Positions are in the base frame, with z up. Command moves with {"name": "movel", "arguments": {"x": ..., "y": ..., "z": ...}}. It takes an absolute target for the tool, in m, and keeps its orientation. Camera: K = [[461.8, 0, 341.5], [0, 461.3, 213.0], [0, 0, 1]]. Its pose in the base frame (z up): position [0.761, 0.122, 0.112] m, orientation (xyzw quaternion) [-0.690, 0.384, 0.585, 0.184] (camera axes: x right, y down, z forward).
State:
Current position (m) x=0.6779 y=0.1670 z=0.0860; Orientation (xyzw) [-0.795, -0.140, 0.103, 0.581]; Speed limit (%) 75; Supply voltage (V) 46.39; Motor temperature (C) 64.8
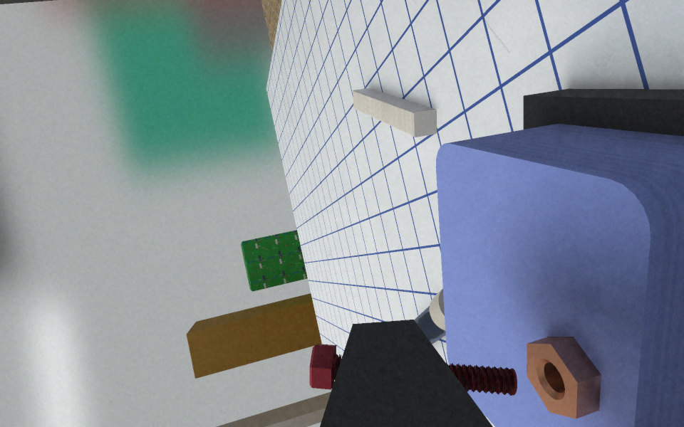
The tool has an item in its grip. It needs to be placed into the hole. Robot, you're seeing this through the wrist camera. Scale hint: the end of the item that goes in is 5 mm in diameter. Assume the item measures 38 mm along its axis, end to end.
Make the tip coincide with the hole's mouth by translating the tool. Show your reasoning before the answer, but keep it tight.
Now at x=0.6779 y=0.1670 z=0.0860
Move by x=-0.0041 y=-0.0001 z=-0.0095
x: 0.6779 - 0.0041 = 0.6738
y: 0.1670 - 0.0001 = 0.1669
z: 0.0860 - 0.0095 = 0.0765
So: {"name": "movel", "arguments": {"x": 0.6738, "y": 0.1669, "z": 0.0765}}
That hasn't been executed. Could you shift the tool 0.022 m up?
{"name": "movel", "arguments": {"x": 0.6779, "y": 0.1670, "z": 0.1080}}
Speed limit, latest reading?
75%
